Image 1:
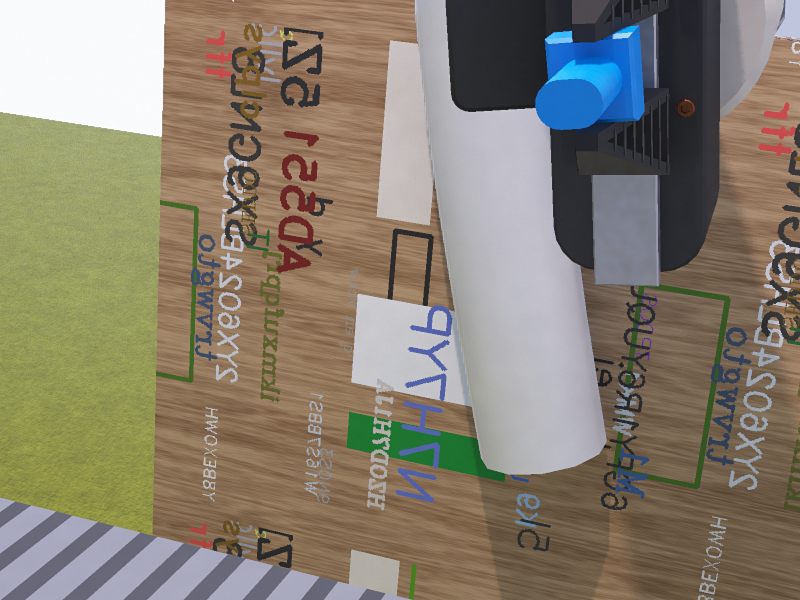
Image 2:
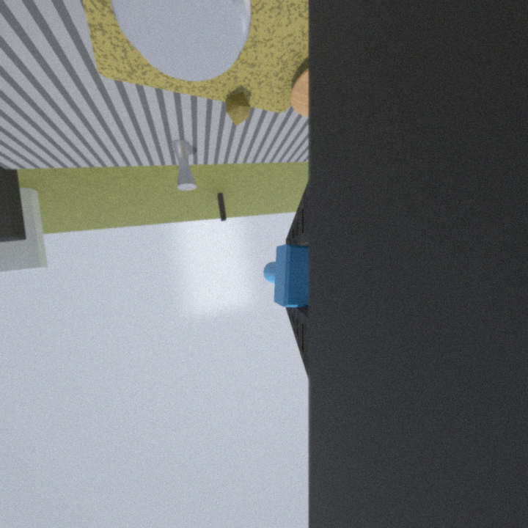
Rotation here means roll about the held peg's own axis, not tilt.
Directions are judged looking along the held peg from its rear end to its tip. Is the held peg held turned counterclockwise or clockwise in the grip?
clockwise
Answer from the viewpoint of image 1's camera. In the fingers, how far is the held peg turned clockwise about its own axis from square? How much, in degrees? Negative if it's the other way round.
-3
